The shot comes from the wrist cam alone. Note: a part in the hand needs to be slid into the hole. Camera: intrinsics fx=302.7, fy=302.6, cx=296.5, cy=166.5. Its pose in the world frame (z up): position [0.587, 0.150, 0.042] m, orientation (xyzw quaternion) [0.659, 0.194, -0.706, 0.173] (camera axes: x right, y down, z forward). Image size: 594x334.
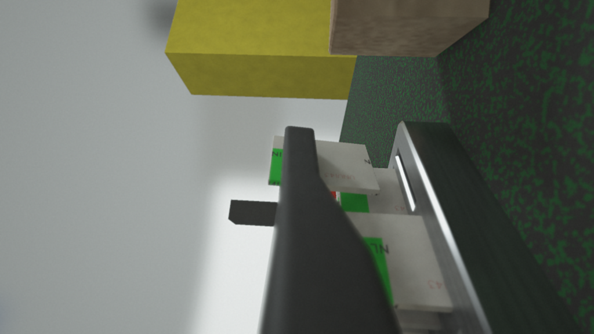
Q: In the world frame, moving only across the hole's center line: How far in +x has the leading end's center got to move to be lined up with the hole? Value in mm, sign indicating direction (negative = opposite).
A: 4.0
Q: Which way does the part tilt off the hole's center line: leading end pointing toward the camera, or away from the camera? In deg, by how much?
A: Away, 7°
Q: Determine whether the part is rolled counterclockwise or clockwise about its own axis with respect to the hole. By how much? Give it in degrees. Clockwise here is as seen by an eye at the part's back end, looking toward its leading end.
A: Counterclockwise, 2°
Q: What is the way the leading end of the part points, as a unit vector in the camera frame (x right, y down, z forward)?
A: [0.99, 0.10, 0.07]
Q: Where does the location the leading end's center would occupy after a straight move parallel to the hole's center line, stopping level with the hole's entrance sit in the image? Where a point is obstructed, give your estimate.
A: (401, 169)
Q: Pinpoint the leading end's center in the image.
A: (371, 167)
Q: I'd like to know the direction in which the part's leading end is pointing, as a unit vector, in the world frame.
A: [-0.09, -0.11, -0.99]
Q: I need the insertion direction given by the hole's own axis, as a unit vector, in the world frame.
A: [0.00, 0.00, -1.00]
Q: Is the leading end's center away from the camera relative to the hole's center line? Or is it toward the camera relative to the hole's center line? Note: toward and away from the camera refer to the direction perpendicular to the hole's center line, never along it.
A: Away
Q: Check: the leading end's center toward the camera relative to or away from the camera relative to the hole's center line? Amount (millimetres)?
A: Away, 3.5 mm
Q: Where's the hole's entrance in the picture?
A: (404, 175)
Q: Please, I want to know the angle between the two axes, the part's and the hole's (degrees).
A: 8°
